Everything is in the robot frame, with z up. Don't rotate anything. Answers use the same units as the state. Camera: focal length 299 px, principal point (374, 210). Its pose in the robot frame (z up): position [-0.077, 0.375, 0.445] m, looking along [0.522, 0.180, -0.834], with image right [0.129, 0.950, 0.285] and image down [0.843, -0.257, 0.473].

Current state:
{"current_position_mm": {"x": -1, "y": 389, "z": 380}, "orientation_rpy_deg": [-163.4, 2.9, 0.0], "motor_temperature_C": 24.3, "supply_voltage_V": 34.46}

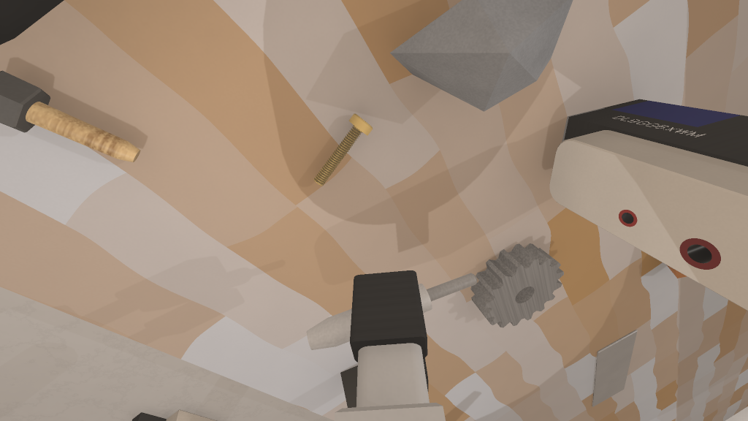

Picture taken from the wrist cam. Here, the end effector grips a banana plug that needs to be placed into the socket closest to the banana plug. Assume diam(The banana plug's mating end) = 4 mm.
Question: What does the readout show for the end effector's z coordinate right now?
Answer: 380 mm
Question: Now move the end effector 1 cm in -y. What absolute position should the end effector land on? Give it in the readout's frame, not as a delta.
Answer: {"x": -1, "y": 379, "z": 380}
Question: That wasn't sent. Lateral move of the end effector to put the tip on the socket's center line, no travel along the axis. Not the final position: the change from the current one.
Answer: {"x": 0, "y": 0, "z": -4}
